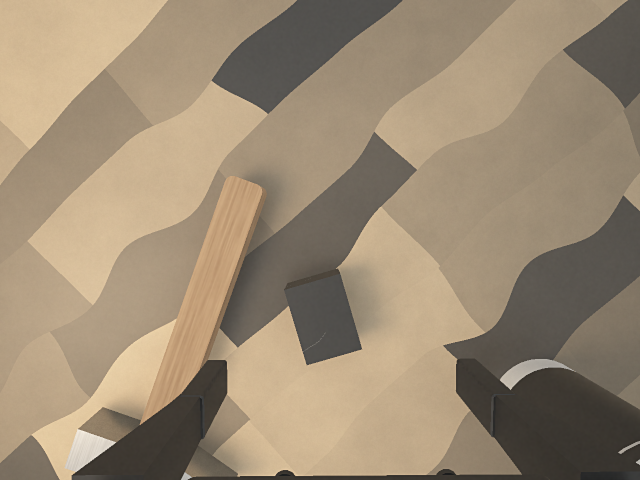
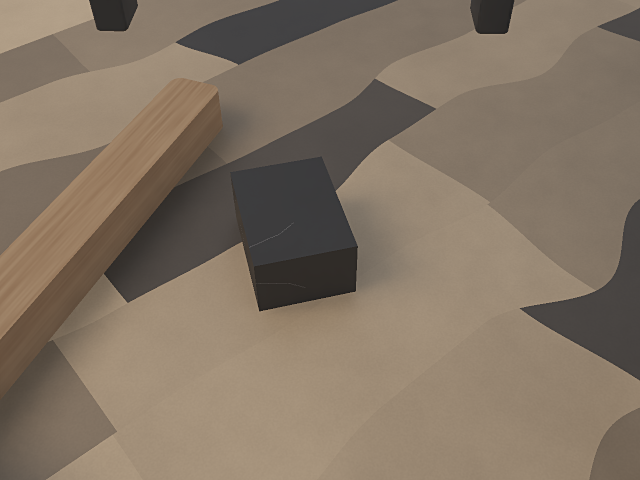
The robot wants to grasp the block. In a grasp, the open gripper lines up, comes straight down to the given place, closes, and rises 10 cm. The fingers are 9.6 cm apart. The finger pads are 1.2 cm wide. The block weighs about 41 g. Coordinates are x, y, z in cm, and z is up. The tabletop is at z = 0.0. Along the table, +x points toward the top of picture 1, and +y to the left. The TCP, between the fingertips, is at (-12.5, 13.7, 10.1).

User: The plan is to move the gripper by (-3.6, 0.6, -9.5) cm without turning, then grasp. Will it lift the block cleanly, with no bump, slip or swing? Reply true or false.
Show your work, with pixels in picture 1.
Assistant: Open fingertips: (253, 369) and (393, 368)
Their height above the table: 0.7 cm
Way in: clear.
Between the pads: nothing. They close 0.4 cm to the side of it.
Answer: false

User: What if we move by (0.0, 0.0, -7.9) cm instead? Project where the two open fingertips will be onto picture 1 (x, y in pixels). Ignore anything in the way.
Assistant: (258, 324) and (409, 323)

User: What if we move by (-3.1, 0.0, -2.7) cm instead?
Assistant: (241, 415) and (434, 413)

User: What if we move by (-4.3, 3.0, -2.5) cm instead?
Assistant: (179, 440) and (373, 439)

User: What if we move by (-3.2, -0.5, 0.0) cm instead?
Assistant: (239, 449) and (465, 448)

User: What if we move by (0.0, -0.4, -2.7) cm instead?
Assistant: (249, 353) and (442, 352)

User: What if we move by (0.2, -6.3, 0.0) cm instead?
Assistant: (376, 371) and (603, 370)

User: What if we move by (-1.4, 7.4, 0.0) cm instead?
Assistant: (51, 410) and (279, 409)

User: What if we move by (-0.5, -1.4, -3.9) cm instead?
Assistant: (272, 355) and (454, 354)
